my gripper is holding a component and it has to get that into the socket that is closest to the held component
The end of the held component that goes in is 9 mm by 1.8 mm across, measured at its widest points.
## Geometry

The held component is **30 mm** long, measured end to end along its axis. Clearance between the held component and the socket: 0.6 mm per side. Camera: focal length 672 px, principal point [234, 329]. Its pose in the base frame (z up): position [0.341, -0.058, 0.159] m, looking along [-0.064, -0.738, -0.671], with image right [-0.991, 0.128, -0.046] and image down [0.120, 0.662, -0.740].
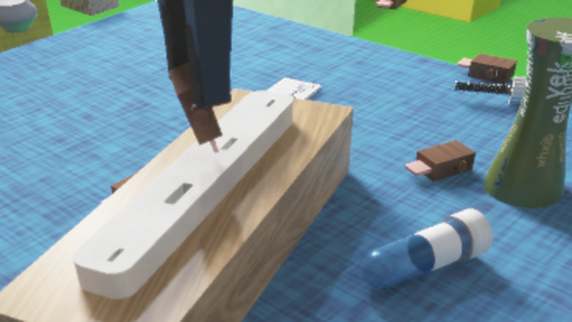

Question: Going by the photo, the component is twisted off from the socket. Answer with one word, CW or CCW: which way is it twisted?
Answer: CCW
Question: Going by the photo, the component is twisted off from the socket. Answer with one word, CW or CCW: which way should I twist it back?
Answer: CW
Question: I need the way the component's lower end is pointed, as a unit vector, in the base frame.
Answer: [-0.28, -0.21, -0.94]
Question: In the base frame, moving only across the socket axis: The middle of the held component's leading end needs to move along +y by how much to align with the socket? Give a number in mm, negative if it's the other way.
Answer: -9.5
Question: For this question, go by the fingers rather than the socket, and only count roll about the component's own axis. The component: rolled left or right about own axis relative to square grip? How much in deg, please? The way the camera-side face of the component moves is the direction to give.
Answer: Can't tell exactly from this view: probably between 27.0° left and 2.0° right. I'd look again from closer, or from another side.
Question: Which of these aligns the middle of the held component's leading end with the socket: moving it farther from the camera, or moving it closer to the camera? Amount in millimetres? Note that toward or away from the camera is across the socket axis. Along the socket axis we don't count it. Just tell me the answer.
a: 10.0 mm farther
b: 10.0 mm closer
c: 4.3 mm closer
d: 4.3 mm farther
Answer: a
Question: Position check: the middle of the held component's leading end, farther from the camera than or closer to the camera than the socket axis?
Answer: closer
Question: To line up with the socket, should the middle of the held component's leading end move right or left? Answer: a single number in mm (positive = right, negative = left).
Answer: +5.5
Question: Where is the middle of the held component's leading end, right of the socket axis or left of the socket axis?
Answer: left
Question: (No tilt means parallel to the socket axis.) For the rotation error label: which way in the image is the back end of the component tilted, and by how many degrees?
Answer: Left, 15.3°
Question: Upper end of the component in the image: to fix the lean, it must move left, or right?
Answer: right
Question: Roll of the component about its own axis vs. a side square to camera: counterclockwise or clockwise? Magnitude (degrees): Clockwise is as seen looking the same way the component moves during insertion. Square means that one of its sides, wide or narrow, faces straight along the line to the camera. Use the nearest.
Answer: Unclear from this view: probably between 21.0° clockwise and 9.0° counterclockwise. I'd look again from closer, or from another side.
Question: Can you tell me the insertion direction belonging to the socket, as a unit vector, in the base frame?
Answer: [0.00, 0.00, -1.00]
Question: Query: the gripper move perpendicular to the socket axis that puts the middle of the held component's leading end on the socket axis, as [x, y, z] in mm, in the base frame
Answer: [-6.3, -9.5, 0.0]
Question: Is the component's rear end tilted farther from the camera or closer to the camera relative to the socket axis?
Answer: closer
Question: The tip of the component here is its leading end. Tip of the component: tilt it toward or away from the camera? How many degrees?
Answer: Toward, 13.9°
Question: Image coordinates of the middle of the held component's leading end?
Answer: [214, 145]
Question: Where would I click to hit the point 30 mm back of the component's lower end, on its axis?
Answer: [184, 77]
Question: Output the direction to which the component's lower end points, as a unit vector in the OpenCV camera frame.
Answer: [0.30, 0.52, 0.80]
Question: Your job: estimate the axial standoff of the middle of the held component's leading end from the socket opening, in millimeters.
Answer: 4.8 mm
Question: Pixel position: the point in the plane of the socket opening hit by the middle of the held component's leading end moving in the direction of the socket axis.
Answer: [215, 157]
